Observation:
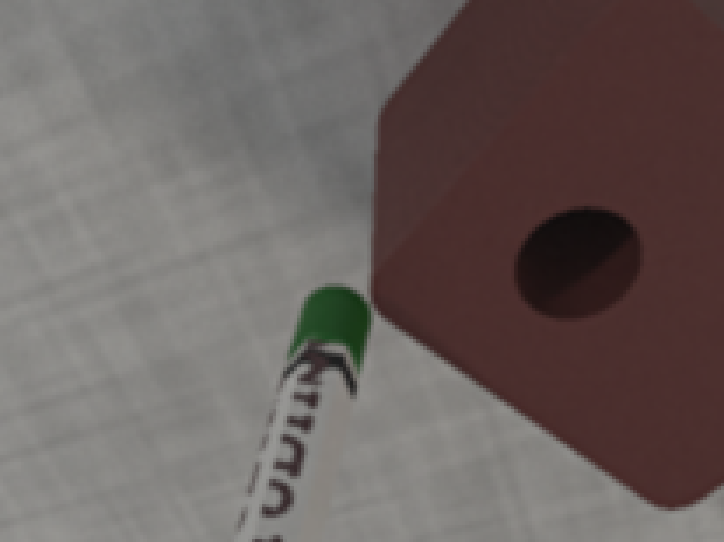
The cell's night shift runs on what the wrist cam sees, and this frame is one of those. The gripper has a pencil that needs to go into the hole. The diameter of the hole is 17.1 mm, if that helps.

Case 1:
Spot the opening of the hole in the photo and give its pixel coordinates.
x=577, y=265

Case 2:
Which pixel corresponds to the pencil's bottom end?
x=337, y=313

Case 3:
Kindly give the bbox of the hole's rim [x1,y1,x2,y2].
[514, 207, 642, 319]

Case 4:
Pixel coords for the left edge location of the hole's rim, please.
x=513, y=272

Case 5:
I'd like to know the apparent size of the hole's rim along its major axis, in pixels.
133 px

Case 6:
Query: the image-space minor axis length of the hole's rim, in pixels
107 px

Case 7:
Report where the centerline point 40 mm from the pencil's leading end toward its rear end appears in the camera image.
x=289, y=496

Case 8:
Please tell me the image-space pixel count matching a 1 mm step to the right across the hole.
7.5

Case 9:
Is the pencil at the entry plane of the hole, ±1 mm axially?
No

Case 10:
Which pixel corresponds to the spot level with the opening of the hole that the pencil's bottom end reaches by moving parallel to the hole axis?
x=338, y=298

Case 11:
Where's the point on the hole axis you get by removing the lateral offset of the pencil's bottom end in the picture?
x=579, y=280

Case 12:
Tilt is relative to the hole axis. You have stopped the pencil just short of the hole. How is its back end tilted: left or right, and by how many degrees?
Left, 6°

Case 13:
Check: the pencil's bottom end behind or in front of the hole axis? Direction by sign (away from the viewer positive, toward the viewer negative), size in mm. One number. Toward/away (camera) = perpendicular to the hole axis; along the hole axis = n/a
1.5

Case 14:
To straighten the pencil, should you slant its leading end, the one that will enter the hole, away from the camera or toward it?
toward
